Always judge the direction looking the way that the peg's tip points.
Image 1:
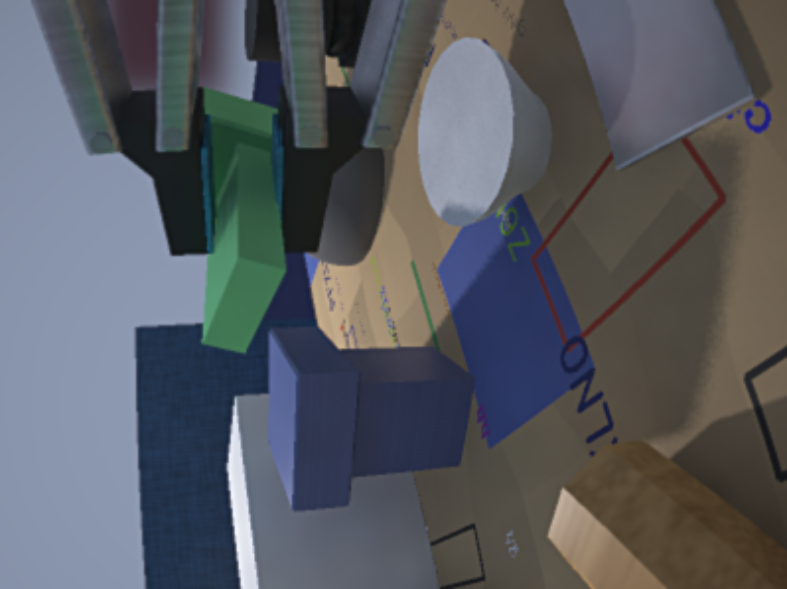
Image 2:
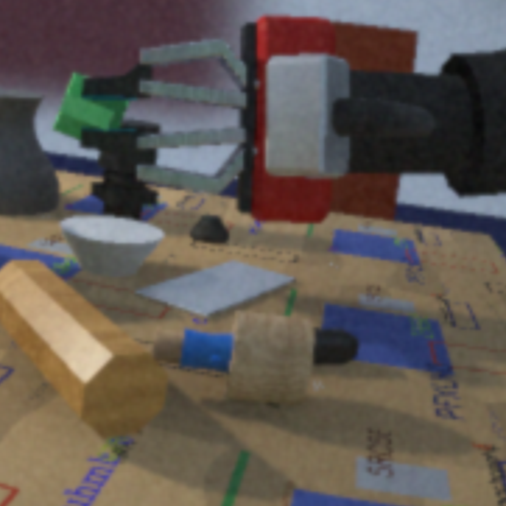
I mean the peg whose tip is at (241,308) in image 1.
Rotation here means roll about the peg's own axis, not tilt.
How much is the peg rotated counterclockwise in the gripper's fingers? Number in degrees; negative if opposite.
+20.0
